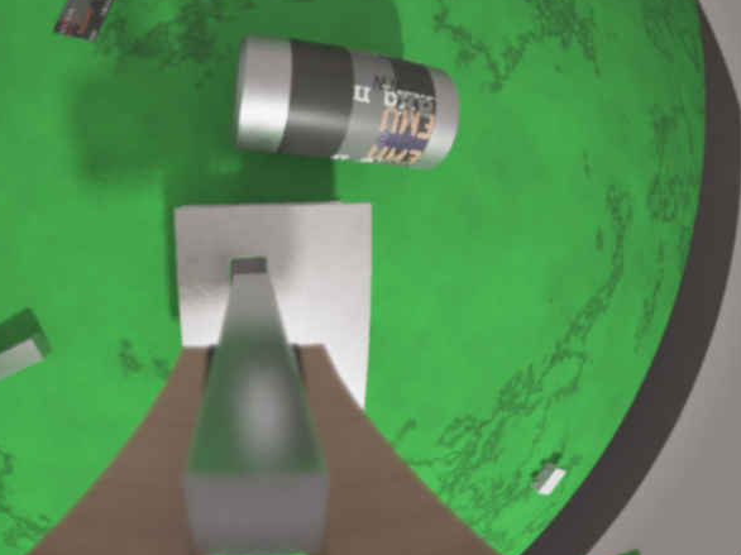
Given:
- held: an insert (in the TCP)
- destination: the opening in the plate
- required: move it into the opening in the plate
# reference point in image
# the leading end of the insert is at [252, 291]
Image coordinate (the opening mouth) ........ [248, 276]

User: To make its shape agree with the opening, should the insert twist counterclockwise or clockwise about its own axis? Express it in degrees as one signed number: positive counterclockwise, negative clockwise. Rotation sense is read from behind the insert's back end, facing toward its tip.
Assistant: 1
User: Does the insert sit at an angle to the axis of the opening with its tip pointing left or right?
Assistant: right
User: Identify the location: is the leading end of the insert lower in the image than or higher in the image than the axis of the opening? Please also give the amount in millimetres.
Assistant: lower, 1.7 mm
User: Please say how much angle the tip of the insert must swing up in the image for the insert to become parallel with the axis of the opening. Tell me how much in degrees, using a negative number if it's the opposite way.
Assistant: 1
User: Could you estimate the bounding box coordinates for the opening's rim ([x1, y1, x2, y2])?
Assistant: [229, 257, 267, 294]
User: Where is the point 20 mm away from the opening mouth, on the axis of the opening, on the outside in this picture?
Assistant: [255, 289]
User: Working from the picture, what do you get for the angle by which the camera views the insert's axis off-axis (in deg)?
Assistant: 13 degrees
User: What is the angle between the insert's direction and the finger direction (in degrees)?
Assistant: 35 degrees
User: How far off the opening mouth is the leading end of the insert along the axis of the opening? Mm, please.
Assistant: Hard to tell from nearly end-on: roughly 8 to 22 mm. A look from the side would help.
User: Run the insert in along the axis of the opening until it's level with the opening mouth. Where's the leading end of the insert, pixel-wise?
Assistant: [247, 280]
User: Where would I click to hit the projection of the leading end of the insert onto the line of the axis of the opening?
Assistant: [253, 286]
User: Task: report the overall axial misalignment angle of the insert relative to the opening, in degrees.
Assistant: 6 degrees
